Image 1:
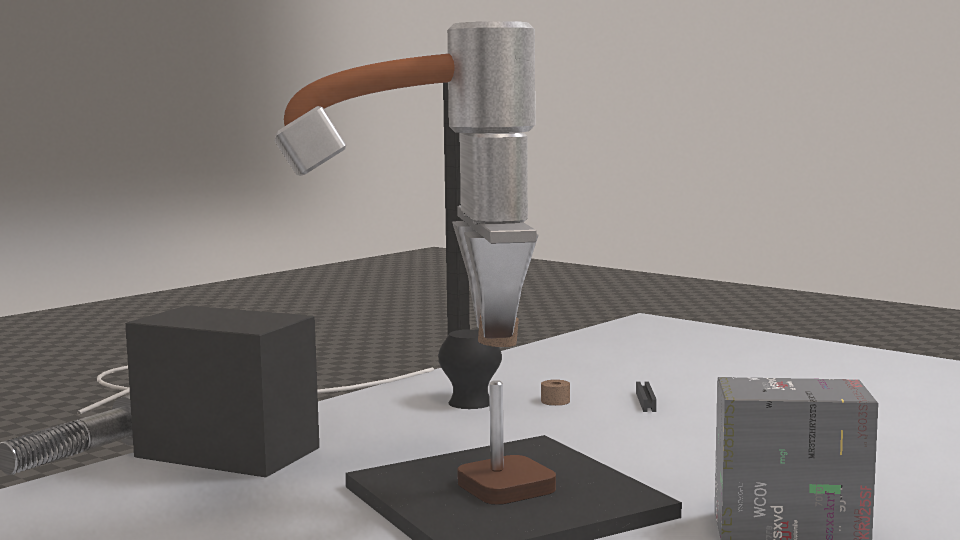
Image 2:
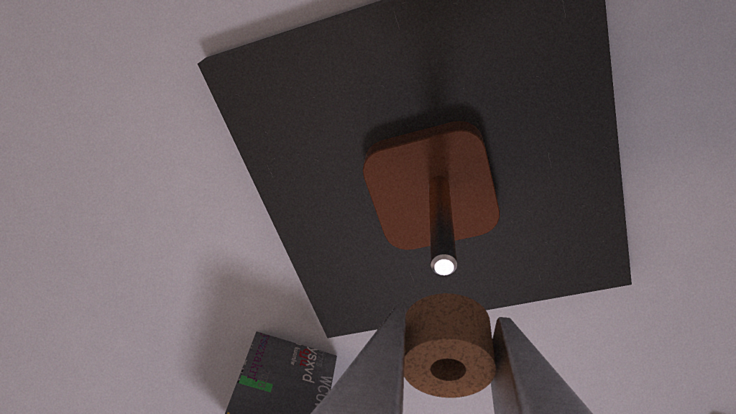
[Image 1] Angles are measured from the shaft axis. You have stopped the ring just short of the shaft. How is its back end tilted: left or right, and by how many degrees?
Right, 5.4°

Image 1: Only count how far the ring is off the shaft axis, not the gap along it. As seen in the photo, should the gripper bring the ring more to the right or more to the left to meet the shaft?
It should bring it more to the left.
